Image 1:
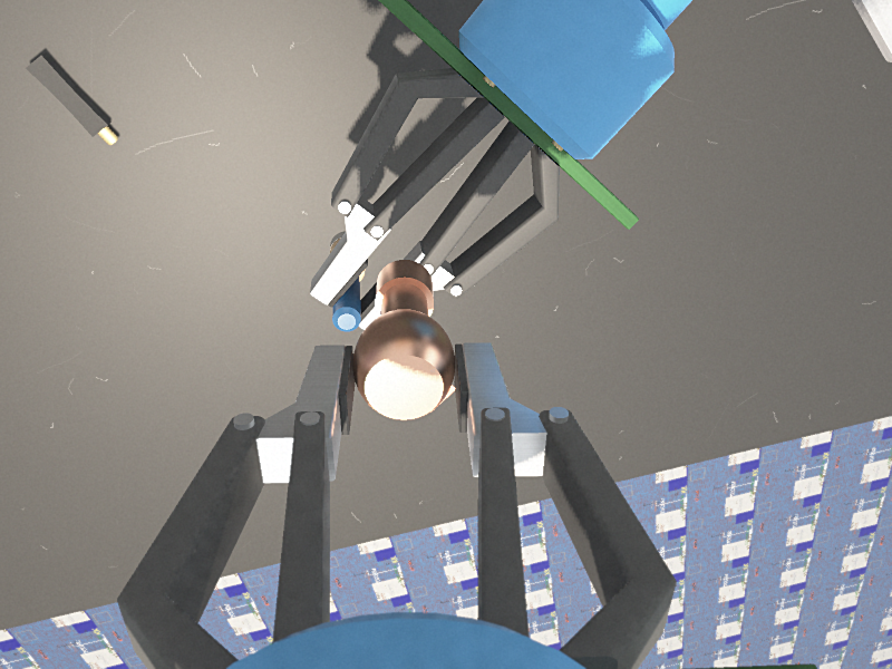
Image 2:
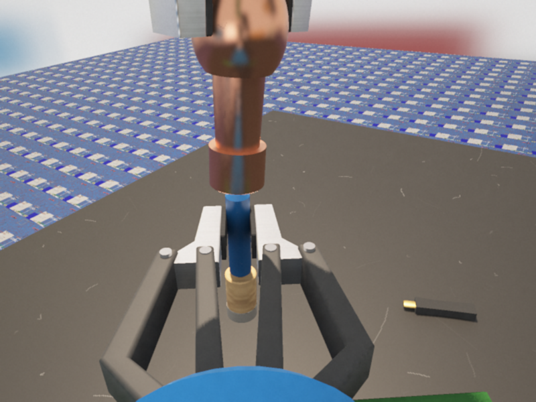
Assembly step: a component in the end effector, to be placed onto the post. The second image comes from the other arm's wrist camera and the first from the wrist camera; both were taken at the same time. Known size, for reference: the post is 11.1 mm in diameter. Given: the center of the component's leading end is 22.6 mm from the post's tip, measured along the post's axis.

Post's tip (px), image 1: (346, 321)
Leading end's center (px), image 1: (404, 284)
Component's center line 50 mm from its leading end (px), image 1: (404, 362)
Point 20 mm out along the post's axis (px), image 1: (346, 348)
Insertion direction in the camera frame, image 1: [-0.12, -0.50, 0.86]
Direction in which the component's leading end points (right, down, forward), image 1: [-0.05, -0.51, 0.86]
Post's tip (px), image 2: (237, 191)
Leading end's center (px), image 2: (237, 182)
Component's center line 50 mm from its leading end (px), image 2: (239, 29)
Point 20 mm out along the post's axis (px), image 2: (235, 150)
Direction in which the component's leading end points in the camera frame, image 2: [-0.05, 0.88, 0.47]
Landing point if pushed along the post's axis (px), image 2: (239, 235)
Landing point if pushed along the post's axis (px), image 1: (400, 258)

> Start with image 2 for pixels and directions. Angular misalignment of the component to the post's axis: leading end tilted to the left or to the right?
Left

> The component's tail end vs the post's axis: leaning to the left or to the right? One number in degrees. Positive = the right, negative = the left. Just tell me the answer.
3

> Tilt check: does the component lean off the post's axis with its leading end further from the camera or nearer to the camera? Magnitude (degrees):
Nearer, 3°

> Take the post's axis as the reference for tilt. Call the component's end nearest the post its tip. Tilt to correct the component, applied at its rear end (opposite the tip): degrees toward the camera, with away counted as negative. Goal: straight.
3°

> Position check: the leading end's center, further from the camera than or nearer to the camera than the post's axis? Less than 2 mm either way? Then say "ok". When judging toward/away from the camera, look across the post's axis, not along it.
Nearer

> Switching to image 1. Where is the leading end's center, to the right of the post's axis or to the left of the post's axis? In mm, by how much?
Right, 22.0 mm

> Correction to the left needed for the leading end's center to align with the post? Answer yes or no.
Yes
